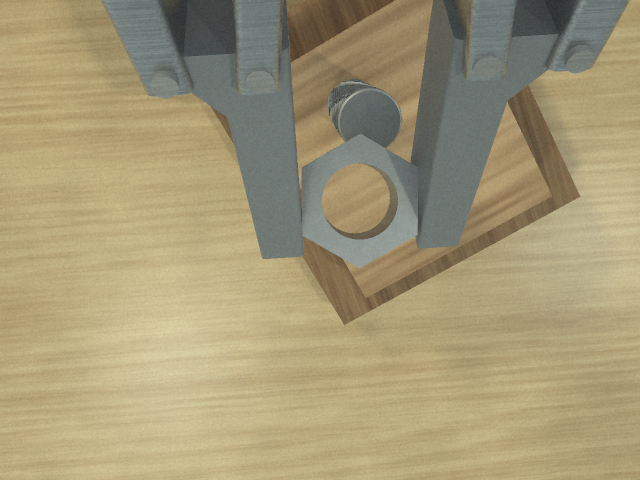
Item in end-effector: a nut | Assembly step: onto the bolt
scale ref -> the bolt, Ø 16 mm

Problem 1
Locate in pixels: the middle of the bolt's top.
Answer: (370, 121)
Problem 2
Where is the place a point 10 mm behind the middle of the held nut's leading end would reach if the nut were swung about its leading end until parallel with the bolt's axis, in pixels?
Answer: (358, 208)
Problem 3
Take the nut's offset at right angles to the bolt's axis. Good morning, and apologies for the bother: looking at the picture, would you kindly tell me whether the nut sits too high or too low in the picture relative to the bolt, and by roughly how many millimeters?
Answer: Too low, by 18 mm
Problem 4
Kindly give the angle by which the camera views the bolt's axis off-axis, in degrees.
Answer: 9 degrees
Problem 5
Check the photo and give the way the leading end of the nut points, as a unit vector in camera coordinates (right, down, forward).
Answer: [-0.03, -0.11, 0.99]
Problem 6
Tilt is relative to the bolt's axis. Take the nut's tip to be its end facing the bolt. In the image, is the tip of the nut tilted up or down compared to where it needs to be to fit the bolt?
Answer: down
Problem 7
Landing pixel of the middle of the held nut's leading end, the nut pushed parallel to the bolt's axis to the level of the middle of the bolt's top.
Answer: (353, 194)
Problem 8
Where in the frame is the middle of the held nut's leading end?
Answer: (354, 198)
